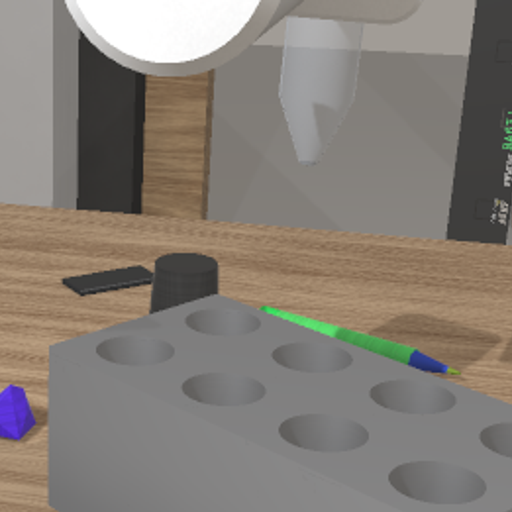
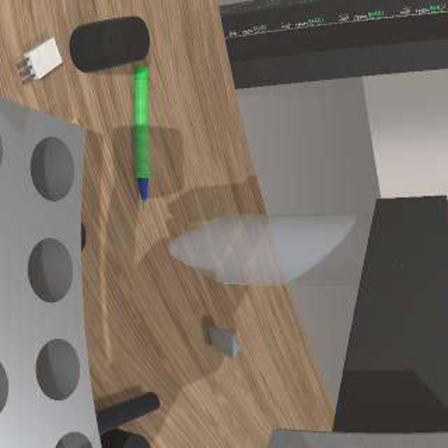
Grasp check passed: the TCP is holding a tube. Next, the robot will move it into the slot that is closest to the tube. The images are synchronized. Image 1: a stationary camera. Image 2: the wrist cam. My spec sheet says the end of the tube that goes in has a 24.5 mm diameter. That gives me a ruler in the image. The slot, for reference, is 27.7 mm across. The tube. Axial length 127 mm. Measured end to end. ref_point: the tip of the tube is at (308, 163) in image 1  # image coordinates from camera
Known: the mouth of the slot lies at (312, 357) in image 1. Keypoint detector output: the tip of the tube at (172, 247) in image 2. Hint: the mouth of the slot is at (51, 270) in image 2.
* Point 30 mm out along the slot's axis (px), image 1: (319, 274)
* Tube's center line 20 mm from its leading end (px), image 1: (315, 103)
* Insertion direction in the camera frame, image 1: [0.01, 0.89, 0.45]
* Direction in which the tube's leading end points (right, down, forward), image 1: [-0.04, 0.90, 0.43]
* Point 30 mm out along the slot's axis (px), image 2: (98, 276)
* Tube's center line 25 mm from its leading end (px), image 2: (232, 249)
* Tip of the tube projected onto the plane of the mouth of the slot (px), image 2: (58, 240)
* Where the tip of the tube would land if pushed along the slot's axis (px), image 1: (293, 342)
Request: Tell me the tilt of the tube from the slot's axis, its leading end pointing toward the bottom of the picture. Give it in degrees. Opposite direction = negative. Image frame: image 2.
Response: -0.2
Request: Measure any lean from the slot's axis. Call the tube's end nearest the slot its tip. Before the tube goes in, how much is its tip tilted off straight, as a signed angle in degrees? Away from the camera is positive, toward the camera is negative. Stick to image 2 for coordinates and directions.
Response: -2.8°
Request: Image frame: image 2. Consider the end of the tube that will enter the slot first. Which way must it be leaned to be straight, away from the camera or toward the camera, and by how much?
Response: Away from the camera, 2.8°
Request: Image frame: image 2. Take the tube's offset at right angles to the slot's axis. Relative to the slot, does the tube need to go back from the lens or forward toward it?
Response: Forward toward the lens, 4.1 mm.
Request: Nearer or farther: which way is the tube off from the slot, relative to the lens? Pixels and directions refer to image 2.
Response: Farther
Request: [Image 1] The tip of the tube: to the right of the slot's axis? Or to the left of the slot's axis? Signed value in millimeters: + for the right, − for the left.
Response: -6.8
